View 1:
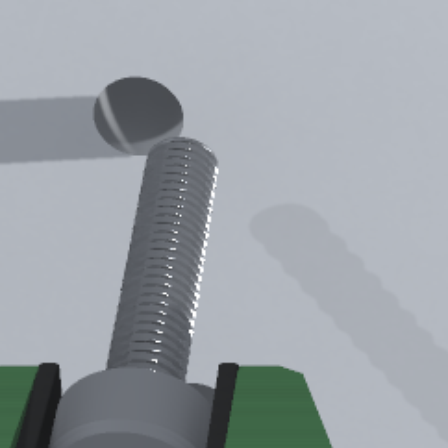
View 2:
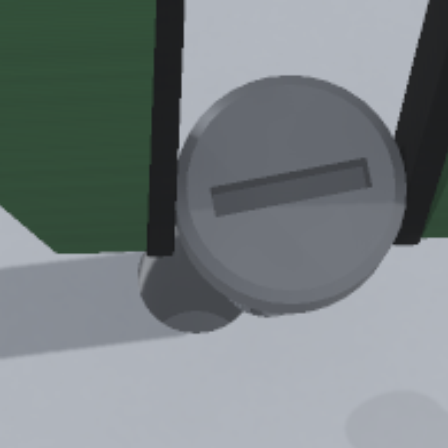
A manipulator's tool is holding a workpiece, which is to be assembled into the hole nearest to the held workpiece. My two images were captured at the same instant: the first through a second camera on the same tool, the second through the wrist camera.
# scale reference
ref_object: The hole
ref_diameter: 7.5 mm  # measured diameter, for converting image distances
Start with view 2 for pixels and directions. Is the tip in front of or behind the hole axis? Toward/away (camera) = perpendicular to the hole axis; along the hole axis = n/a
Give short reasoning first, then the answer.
View 2: tip at (265, 271), hole at (196, 277)
View 1: tip at (182, 162), hole at (138, 116)
Let g be the gap along the axis, d the offset away from view 2's camera, and s the offset to the right in view 2
s ≈ 4.3 mm
In view 2 it looks 0.4 mm out along the axis: 0.3 g + 0.95 d - 0.04 s = 0.4
In view 1 it looks 2.6 mm out along the axis: 0.5 g - 0.84 d - 0.19 s = 2.6
Solving: g = 5.1 mm, d = -1.0 mm
Answer: in front

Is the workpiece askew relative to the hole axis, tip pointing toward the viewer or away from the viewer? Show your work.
Tip at (265, 271)
30 mm back along its center line: (287, 197)
If it were straight, that would be at (281, 89)
The difference has a component of 104.2 px toward the viewer
At about 18.57 px/mm, that's 104.2 / 18.57 = 5.6 mm
Its back end leans asin(5.6 / 30) = 11° that way, so its tip points away from the viewer
Answer: away

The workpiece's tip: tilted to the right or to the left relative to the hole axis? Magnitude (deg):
1° left
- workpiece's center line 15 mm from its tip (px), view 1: (159, 293)
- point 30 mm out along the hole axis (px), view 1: (76, 323)
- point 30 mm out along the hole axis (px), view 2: (196, 103)
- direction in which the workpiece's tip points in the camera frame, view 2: [-0.01, 0.09, 1.00]
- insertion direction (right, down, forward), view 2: [0.00, 0.27, 0.96]
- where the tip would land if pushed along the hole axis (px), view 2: (263, 295)
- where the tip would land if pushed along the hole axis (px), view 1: (190, 132)
